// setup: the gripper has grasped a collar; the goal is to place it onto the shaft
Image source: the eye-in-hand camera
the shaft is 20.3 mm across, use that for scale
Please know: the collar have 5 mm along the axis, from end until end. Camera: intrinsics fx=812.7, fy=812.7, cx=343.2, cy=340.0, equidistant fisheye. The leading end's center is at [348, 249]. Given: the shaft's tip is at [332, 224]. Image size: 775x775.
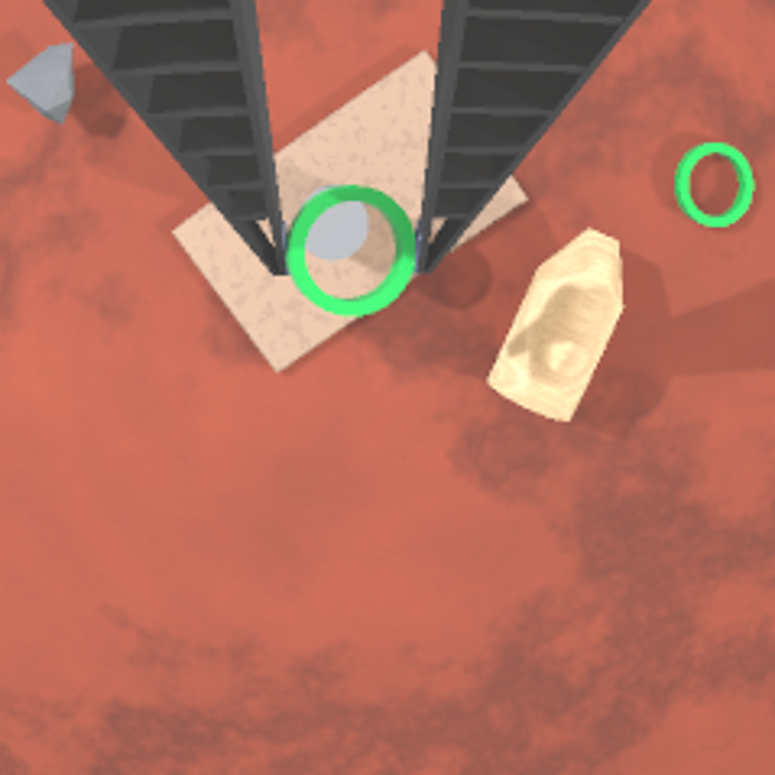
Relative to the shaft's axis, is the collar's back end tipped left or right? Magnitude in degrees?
Hard to tell from this view: probably between 18.0 degrees left and 24.0 degrees right. I'd look again from closer, or from another side.
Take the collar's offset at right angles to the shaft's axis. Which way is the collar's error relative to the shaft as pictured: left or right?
Right
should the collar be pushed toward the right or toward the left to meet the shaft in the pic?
toward the left
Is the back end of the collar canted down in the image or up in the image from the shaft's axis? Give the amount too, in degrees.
Can't tell exactly from this view: probably between 30.0 degrees up and 12.0 degrees down. A closer look or another angle would help.
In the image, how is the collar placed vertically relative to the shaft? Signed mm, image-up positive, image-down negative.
-2.1 mm
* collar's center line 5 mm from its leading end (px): [354, 251]
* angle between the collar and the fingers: 38.9 degrees
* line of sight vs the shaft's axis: 4.8 degrees
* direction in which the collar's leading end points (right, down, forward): [-0.25, -0.19, 0.95]
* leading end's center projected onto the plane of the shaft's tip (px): [347, 231]
